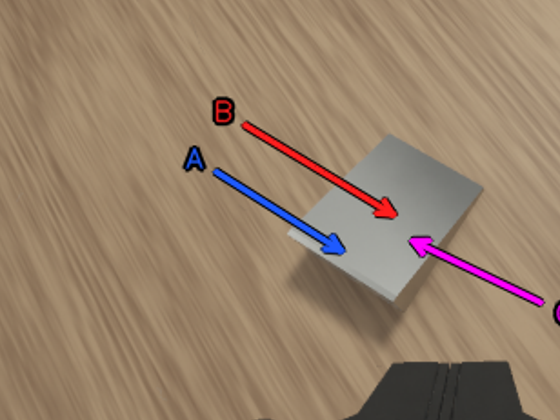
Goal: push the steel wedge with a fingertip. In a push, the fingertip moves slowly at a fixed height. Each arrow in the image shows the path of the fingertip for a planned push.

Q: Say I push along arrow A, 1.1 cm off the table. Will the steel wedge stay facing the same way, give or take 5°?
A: No
